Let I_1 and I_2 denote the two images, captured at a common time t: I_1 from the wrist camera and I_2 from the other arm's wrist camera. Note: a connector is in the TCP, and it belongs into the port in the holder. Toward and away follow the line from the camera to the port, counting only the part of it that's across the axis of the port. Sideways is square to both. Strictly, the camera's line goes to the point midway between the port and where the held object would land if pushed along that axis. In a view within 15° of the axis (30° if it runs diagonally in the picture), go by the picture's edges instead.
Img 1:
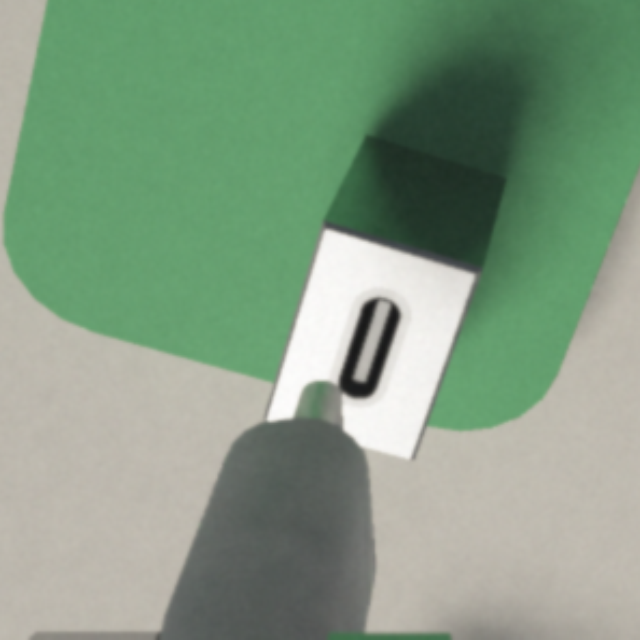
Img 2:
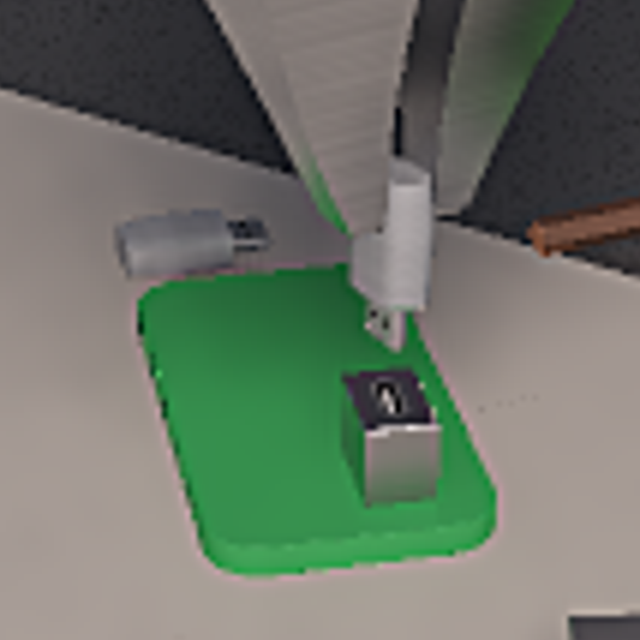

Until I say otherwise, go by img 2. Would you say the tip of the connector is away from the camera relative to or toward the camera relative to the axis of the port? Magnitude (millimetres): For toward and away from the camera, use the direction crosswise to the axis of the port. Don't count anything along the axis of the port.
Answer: 0 mm

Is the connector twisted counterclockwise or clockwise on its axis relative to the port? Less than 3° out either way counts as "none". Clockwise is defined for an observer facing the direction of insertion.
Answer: Counterclockwise

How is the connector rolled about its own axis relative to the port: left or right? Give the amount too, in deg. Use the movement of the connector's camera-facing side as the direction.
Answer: 19° right

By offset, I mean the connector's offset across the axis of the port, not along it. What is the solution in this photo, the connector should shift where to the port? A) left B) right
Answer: B

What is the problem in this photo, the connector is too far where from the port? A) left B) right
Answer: A

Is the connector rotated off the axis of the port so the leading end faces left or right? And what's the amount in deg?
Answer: 2° left

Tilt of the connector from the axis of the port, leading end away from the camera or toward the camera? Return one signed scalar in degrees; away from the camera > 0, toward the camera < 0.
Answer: -5
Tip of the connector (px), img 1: (325,436)
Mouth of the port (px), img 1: (369,348)
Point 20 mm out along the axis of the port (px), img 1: (285,575)
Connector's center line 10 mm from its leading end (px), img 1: (292,552)
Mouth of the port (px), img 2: (389,397)
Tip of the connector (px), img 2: (385,339)
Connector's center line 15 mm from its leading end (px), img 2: (392,239)
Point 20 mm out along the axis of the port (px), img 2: (392,273)
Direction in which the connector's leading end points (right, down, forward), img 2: [-0.04, 0.86, 0.50]
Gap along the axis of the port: 9 mm
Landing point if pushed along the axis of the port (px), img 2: (384,397)
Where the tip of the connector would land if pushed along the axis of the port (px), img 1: (361,342)

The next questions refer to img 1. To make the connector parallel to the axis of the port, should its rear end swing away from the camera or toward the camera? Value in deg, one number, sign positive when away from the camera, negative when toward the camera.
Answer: 5
